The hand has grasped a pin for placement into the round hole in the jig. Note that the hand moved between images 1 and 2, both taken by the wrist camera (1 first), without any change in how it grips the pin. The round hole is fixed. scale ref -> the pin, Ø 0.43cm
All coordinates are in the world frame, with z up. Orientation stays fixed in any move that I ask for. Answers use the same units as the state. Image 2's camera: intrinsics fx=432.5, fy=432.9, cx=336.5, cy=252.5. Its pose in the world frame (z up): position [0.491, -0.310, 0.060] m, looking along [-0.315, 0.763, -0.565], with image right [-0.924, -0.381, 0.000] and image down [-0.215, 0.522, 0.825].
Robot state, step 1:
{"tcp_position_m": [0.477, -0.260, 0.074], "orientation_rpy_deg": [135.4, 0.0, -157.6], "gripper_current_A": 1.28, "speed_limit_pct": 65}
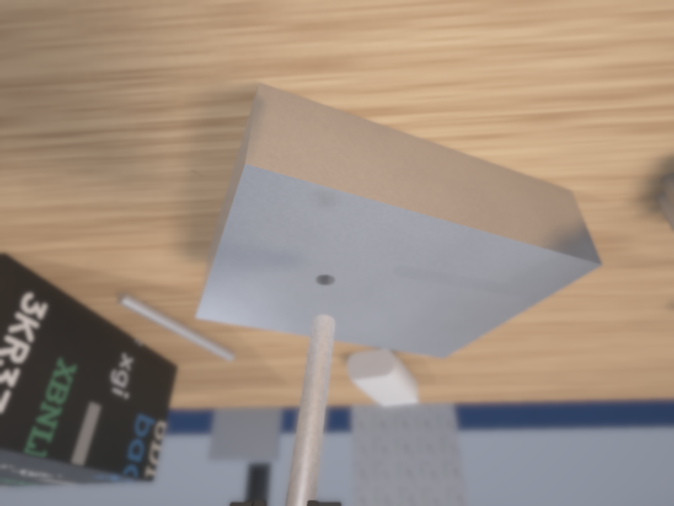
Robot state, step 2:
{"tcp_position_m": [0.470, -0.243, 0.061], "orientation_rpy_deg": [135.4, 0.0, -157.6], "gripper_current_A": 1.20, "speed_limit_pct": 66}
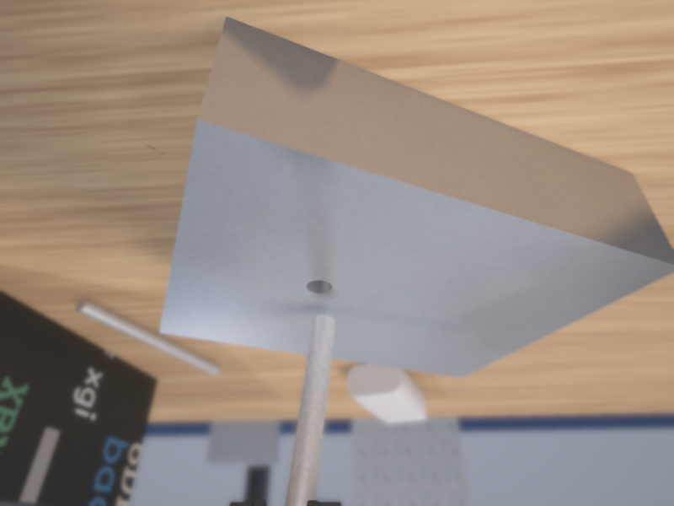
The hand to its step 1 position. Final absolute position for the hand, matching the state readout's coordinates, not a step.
[0.477, -0.260, 0.074]
